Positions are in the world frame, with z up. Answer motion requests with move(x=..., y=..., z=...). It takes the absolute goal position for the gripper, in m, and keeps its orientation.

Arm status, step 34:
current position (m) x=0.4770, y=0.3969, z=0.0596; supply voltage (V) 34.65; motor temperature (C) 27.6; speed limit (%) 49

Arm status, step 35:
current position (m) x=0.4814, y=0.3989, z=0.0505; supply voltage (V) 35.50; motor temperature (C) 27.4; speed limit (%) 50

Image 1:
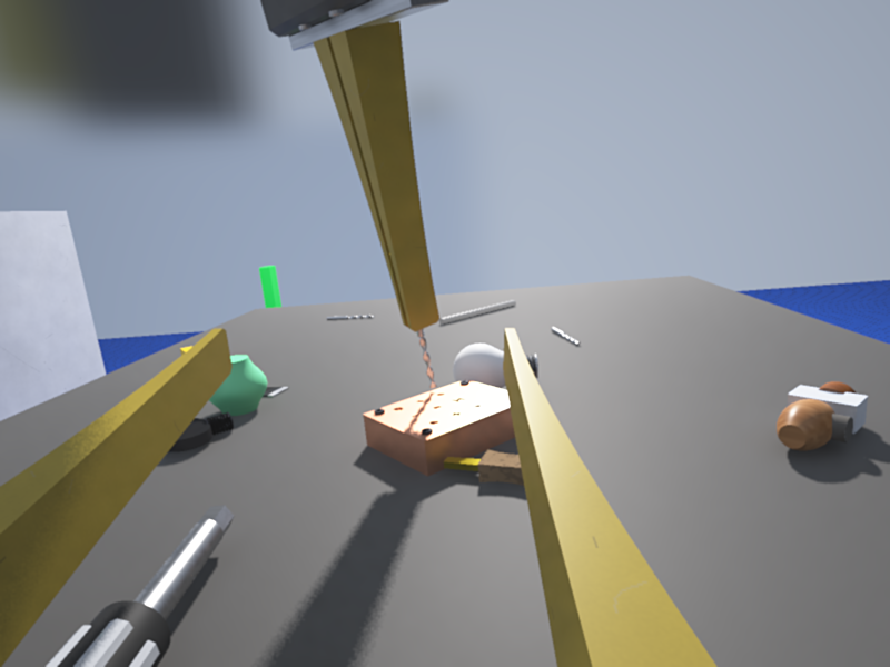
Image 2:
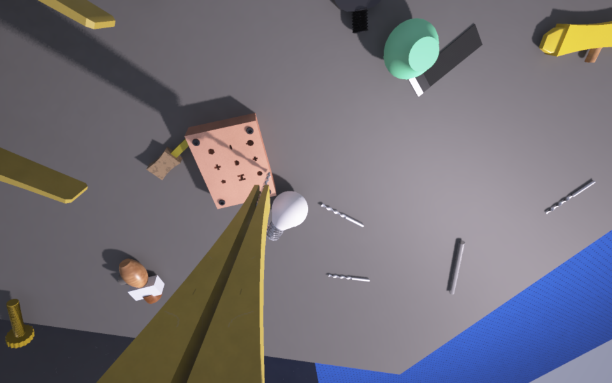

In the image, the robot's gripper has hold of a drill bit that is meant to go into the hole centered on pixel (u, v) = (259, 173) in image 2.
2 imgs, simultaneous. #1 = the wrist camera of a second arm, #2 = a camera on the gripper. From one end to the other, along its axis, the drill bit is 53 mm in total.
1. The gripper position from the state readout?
x=0.4814, y=0.3989, z=0.0505

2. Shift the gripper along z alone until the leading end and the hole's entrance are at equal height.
move(x=0.4814, y=0.3989, z=0.0484)

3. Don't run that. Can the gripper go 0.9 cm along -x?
move(x=0.4724, y=0.3989, z=0.0505)
